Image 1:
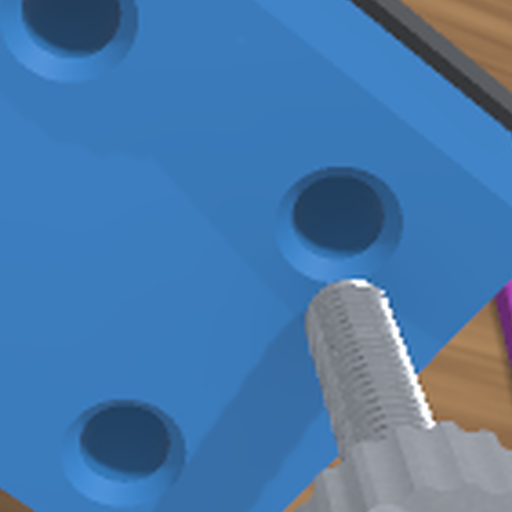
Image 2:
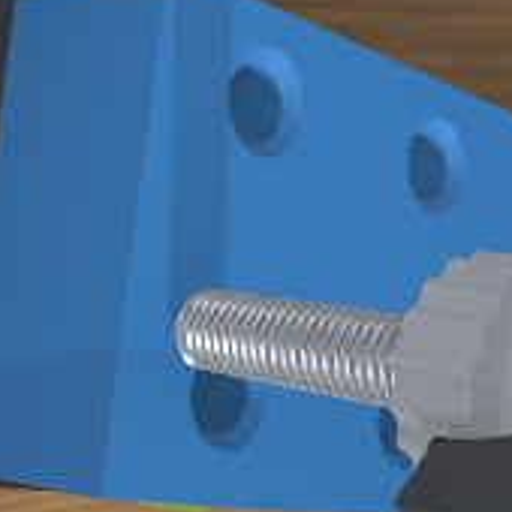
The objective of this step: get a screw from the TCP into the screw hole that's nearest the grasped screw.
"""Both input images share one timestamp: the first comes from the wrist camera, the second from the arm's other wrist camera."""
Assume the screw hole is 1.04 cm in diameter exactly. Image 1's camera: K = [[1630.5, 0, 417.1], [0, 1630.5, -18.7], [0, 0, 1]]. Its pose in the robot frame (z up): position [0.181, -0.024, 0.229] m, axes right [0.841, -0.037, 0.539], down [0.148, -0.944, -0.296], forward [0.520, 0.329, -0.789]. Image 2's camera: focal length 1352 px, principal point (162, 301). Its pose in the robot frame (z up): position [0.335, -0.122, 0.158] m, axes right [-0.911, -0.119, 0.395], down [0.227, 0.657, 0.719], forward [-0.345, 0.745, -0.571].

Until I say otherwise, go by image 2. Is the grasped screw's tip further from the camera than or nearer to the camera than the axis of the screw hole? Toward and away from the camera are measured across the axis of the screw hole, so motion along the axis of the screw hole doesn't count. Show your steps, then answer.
Image 2: tip at (204, 328), screw hole at (230, 394)
Image 1: tip at (347, 316), screw hole at (338, 225)
Let g be the gap along the axis, d the offset away from image 2's camera, and s the offset downward in image 2
s ≈ -7.8 mm
In image 2 it looks -3.9 mm out along the axis: 0.73 g + 0.69 d + 0.02 s = -3.9
In image 1 it looks 10.2 mm out along the axis: 0.45 g - 0.61 d - 0.65 s = 10.2
Solving: g = 1.7 mm, d = -7.2 mm
=> Nearer

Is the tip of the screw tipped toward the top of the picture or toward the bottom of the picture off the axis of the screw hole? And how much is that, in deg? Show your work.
Tip at (204, 328)
30 mm back along its center line: (391, 360)
If it were straight, that would be at (407, 340)
The difference has a component of 21.2 px toward the bottom of the picture
At about 9.59 px/mm, that's 21.2 / 9.59 = 2.2 mm
Its tail end leans asin(2.2 / 30) = 4° that way, so its tip points toward the top of the picture
=> Up, 4°

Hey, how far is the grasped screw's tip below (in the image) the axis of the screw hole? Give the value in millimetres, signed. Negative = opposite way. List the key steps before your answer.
Tip at (204, 328), screw hole at (230, 394)
Gap along the axis ≈ 1.6 mm
Pushed straight in, it lands at (195, 328)
Its miss has a component of 63.2 px toward the top of the picture
Scale that way ≈ 8.1 px/mm
Offset = 63.2 / 8.1 = 7.8 mm
=> -7.8

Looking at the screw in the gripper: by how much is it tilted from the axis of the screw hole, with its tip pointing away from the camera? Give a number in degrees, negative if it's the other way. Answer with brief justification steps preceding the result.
If it were straight, the screw would be seen about 45° from end-on
It's seen about 41° from end-on
Its tail end leans 45 - 41 = 4° nearer to the camera, so its tip points further from the camera
=> 4
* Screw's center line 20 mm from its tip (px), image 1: (378, 413)
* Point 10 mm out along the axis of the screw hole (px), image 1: (343, 268)
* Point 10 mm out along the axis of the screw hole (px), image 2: (291, 401)
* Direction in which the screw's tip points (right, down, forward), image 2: [-0.62, -0.09, 0.78]
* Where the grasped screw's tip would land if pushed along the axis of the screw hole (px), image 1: (346, 309)
